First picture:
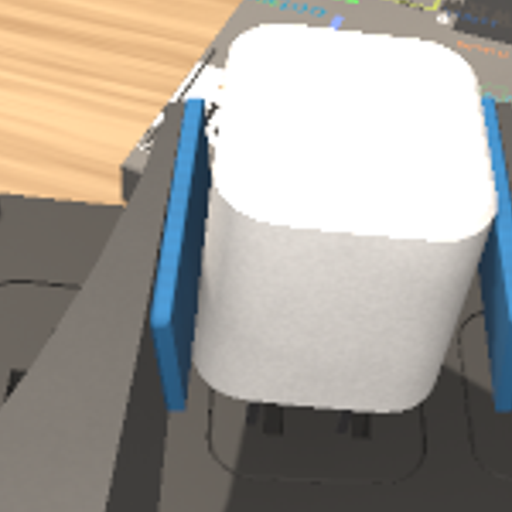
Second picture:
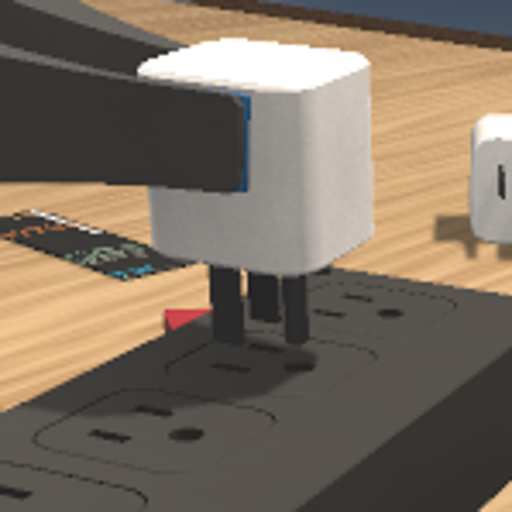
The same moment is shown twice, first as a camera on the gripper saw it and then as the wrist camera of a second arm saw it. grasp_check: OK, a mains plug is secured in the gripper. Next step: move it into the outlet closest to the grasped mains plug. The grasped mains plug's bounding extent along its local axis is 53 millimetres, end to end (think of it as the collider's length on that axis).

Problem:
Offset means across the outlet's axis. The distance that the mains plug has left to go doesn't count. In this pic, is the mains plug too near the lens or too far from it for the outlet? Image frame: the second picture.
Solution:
Too far
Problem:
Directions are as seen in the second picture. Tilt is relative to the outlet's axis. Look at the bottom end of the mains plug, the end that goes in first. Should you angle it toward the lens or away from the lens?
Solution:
toward
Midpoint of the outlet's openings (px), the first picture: [317, 388]
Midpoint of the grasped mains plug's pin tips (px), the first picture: [297, 384]
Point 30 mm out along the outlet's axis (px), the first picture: [334, 258]
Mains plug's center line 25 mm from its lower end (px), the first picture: [321, 276]
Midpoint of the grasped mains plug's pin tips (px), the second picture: [270, 336]
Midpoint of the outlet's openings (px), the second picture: [272, 362]
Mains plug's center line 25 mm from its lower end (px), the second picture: [263, 212]
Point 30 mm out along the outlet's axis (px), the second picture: [269, 209]
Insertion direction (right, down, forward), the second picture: [-0.04, 0.94, 0.35]
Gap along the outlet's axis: 3.9 mm
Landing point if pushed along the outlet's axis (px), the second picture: [270, 355]
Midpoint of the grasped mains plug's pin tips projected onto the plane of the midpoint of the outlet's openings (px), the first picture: [295, 399]
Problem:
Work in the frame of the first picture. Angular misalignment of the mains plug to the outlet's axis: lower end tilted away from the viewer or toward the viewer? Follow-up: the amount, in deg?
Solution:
0.4° toward
